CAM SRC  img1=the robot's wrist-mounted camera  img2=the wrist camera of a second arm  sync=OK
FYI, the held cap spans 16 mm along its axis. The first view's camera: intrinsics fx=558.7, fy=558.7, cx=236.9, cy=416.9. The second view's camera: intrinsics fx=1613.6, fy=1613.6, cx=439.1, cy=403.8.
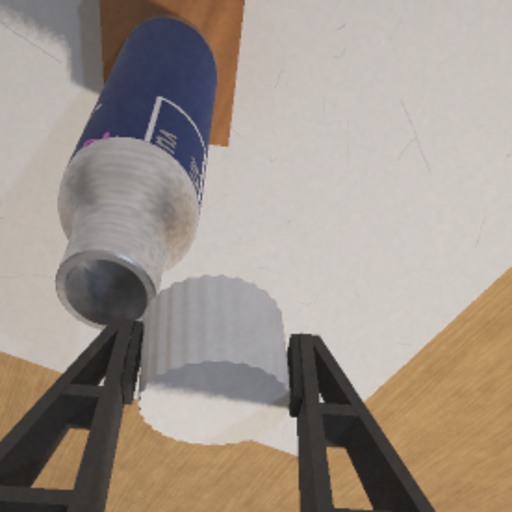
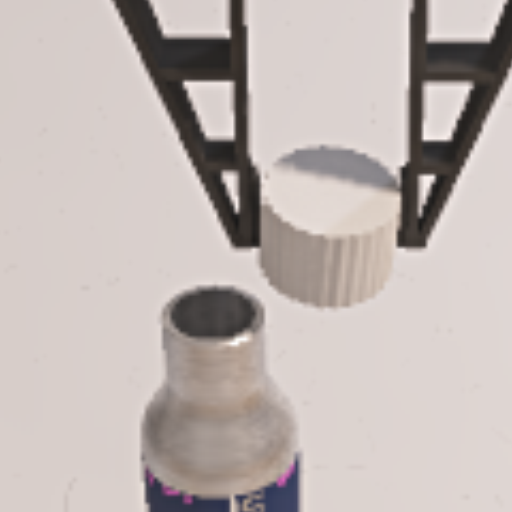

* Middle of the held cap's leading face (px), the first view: (213, 326)
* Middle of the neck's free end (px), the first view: (106, 294)
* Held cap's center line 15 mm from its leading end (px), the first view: (215, 399)
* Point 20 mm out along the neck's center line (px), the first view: (84, 373)
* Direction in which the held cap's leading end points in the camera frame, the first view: [-0.04, -0.85, 0.53]
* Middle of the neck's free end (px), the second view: (212, 314)
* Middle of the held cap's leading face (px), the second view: (325, 262)
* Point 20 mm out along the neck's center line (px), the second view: (207, 219)
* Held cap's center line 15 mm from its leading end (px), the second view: (332, 196)
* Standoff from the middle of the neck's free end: 9.4 mm
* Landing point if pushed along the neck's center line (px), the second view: (325, 304)
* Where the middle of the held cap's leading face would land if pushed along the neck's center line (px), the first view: (216, 292)

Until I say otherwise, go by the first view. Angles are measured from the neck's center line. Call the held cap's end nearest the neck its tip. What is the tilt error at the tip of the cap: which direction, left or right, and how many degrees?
Left, 6°

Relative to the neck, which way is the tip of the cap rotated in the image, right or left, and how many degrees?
Left, 6 degrees

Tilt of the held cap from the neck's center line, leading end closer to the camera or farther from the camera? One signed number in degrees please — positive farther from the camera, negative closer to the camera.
-7

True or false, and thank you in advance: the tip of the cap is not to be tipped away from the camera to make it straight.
False

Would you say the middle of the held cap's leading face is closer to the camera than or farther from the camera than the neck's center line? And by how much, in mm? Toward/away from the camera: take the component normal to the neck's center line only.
Closer, 5.9 mm

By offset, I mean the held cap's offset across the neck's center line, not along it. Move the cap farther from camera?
Yes
